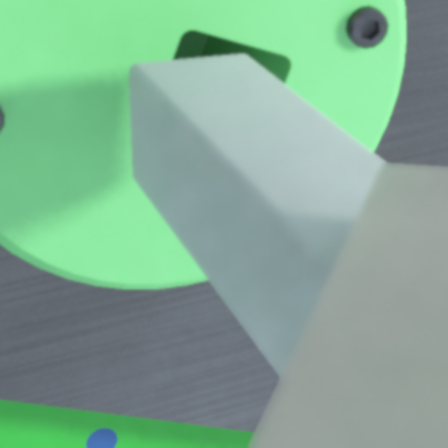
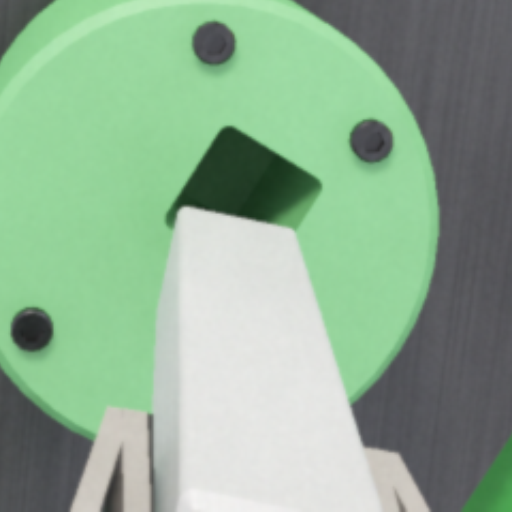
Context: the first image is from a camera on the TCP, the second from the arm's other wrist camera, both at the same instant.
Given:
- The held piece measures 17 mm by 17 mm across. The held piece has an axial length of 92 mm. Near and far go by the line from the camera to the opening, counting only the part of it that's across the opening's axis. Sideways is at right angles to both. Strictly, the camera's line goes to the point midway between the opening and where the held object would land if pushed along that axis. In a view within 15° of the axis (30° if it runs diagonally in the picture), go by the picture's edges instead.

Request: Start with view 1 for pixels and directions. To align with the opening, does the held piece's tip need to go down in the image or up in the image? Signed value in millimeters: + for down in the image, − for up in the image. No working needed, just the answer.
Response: 3.0
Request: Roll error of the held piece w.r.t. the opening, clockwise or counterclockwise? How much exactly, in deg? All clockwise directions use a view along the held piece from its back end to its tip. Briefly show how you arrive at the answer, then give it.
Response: Across its tip, its midline runs from [136, 121] to [241, 110]
Matched to the opening, that would run from [139, 103] to [238, 128]
So it's rolled about 21° counterclockwise
Final answer: 21° counterclockwise
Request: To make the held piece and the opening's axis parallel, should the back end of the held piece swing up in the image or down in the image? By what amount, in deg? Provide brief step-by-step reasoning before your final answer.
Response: Tip at [189, 116]
50 mm back along its center line: [315, 243]
If it were straight, that would be at [318, 280]
The difference has a component of 36.2 px up in the image
At about 8.25 px/mm, that's 36.2 / 8.25 = 4.4 mm
Its back end leans asin(4.4 / 50) = 5° that way, so its tip points down in the image
Final answer: 5° down
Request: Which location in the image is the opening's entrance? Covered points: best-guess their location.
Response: [219, 99]
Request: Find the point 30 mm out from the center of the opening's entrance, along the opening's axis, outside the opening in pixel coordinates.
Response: [287, 178]
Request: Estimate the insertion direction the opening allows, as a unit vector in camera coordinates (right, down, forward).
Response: [-0.41, -0.34, 0.85]
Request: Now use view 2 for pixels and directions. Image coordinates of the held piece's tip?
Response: [225, 273]
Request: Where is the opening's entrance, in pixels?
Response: [243, 203]
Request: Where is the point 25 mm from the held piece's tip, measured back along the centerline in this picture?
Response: [232, 331]
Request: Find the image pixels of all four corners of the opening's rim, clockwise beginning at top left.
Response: [225, 121], [326, 183], [261, 284], [160, 223]
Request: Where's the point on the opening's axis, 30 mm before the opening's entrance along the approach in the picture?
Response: [275, 261]
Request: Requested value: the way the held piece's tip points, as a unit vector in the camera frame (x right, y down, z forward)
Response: [0.03, -0.10, 0.99]
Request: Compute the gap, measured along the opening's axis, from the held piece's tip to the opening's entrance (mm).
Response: 11.4
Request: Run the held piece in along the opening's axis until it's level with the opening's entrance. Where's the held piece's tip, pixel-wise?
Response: [216, 250]
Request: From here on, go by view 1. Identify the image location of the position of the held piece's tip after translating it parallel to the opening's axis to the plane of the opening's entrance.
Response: [167, 88]
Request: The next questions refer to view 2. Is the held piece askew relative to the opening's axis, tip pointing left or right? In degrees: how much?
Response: 4° right
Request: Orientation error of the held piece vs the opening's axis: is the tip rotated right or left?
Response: right
